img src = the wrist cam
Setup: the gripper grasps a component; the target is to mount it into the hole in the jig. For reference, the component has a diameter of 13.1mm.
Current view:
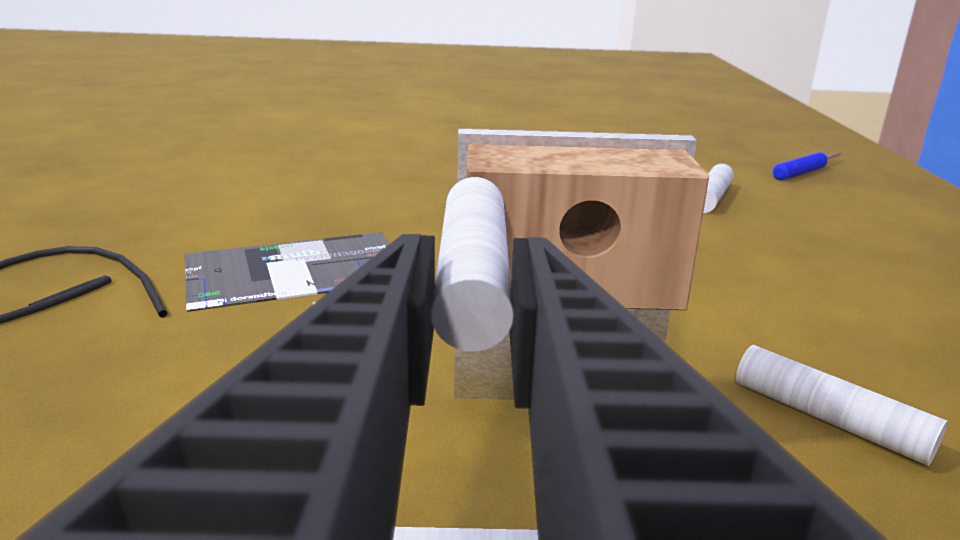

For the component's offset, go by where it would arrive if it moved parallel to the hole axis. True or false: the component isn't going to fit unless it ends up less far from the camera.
False

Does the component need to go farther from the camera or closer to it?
Farther from the camera, by 12.3 mm.

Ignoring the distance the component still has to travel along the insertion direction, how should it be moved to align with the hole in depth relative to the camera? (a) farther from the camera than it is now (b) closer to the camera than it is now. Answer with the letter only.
a

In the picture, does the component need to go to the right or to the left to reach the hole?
It needs to go to the right.

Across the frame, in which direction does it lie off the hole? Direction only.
left

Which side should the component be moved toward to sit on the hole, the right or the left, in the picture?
right
